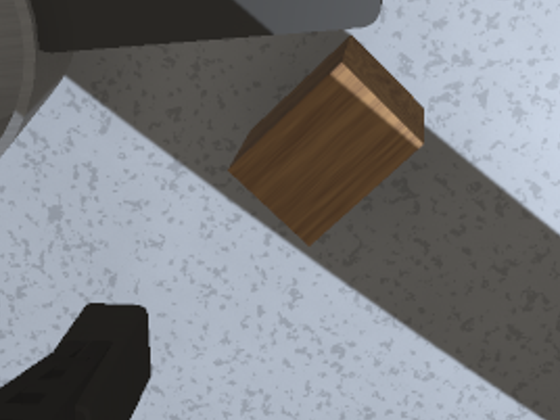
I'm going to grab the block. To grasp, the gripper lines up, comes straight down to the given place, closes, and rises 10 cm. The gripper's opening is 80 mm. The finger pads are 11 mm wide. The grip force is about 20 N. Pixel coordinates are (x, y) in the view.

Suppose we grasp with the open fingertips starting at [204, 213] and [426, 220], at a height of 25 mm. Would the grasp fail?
Yes.
